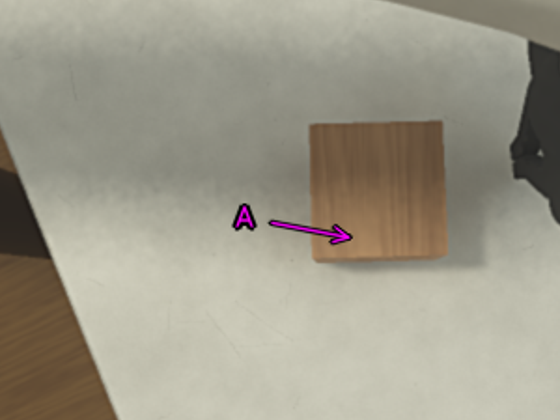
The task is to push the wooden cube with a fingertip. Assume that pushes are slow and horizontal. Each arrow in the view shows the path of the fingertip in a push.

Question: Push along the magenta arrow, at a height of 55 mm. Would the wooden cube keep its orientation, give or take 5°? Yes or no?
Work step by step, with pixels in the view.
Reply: The push goes from (271, 222) to (348, 237).
In the view, it goes mostly right.
The center of mass is at (375, 196). Projected to the push's height, it's at (377, 190).
The push's line passes below the center of mass.
Pushing right, below the center of mass, turns it counterclockwise.
Answer: No
